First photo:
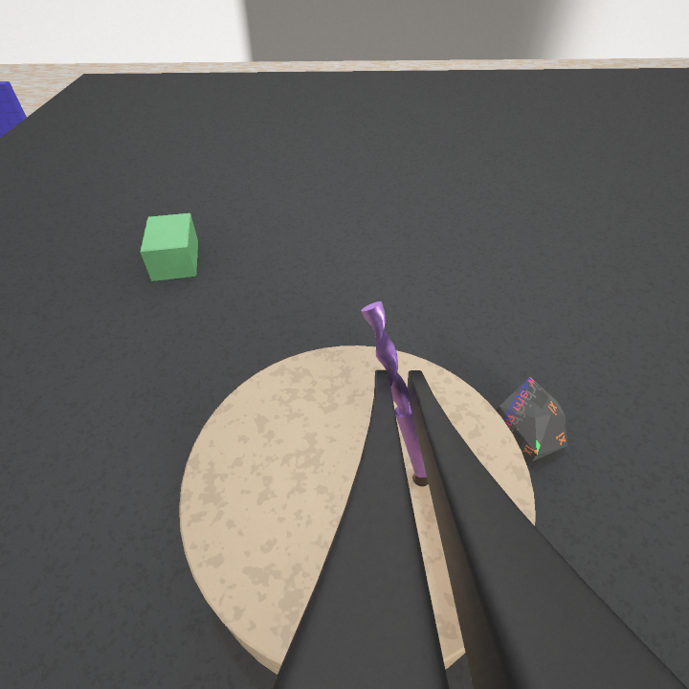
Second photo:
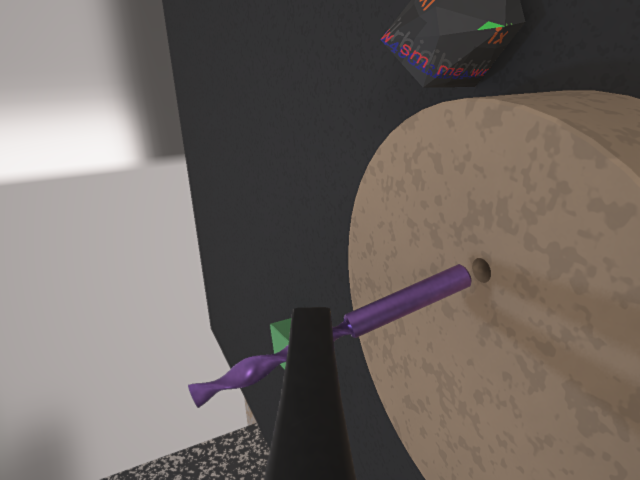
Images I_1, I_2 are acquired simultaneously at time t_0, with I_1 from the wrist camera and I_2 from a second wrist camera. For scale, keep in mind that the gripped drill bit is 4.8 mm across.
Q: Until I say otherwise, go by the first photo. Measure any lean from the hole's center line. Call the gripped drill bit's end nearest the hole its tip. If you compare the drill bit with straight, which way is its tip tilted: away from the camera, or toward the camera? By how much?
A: Toward the camera, 4 degrees
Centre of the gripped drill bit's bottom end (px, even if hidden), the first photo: [423, 471]
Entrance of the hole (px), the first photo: [421, 478]
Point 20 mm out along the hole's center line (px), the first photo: [431, 441]
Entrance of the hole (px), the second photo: [481, 270]
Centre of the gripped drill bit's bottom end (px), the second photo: [465, 274]
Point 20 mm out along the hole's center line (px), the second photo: [397, 293]
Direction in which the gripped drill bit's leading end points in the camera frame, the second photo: [0.92, -0.39, 0.10]
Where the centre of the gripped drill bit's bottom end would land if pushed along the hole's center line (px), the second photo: [481, 270]
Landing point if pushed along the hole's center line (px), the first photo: [421, 478]
